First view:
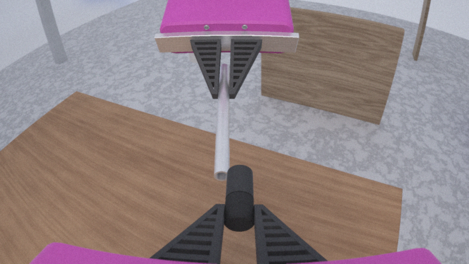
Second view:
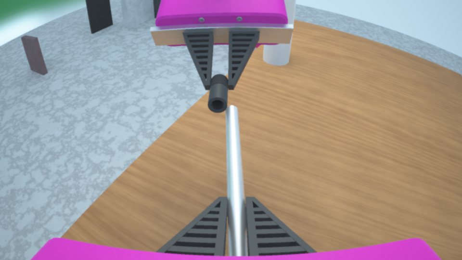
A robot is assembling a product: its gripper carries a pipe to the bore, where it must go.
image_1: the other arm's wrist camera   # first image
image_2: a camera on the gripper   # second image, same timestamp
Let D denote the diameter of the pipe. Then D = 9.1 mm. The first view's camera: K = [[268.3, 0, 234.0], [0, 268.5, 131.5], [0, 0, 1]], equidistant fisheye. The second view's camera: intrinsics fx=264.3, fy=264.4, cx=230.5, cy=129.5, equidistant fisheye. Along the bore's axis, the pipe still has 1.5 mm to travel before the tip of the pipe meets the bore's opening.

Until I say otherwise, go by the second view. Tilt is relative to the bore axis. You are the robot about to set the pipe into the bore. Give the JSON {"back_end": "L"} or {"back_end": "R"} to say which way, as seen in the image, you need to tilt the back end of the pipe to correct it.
{"back_end": "L"}

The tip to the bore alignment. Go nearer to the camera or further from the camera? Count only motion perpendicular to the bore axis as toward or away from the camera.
Nearer

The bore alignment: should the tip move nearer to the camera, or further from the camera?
Nearer

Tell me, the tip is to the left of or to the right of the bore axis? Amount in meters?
Right, 0.0108 m

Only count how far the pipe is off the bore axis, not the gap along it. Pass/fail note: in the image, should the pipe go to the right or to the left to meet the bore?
To the left

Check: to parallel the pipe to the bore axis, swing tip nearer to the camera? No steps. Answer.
Yes

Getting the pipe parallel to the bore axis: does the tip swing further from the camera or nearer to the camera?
Nearer
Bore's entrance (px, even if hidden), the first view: (239, 173)
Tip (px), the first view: (221, 176)
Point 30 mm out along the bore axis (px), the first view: (240, 140)
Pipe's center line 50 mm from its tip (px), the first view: (223, 121)
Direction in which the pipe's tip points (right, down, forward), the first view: [0.02, 0.66, -0.75]
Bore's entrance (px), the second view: (217, 105)
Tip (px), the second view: (231, 110)
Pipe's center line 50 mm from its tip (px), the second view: (234, 158)
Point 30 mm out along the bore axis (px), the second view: (215, 133)
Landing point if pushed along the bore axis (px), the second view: (231, 109)
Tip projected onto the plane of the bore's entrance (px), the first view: (221, 178)
